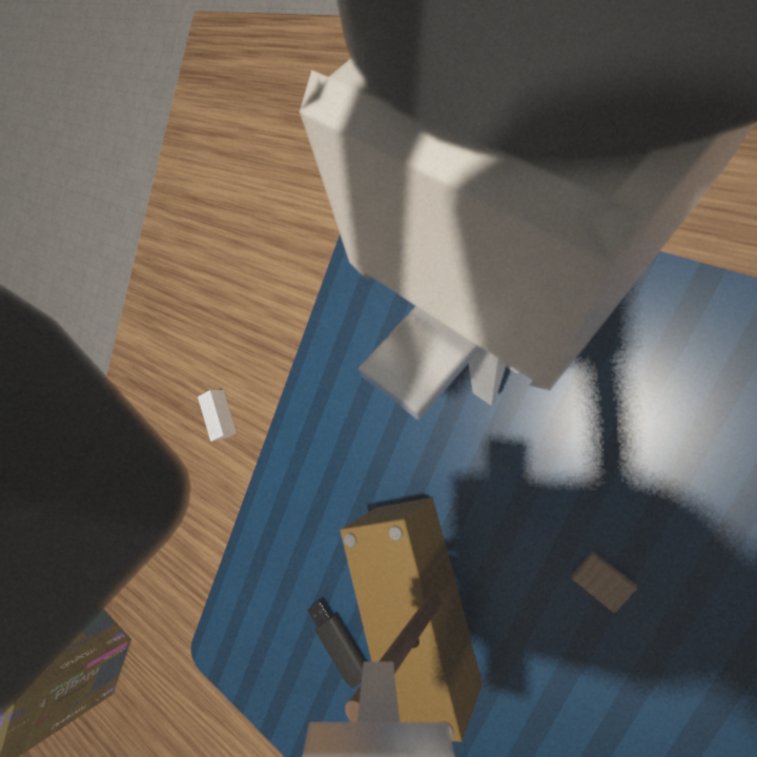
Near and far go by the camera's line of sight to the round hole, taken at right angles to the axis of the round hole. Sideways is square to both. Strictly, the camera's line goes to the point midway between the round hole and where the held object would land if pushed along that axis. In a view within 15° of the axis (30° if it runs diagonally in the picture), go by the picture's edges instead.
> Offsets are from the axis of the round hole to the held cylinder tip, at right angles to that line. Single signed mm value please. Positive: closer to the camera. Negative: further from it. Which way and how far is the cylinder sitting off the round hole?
24
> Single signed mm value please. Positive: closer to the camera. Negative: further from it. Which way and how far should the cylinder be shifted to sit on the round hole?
-24
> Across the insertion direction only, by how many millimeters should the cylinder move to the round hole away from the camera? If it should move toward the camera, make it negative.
+24 mm
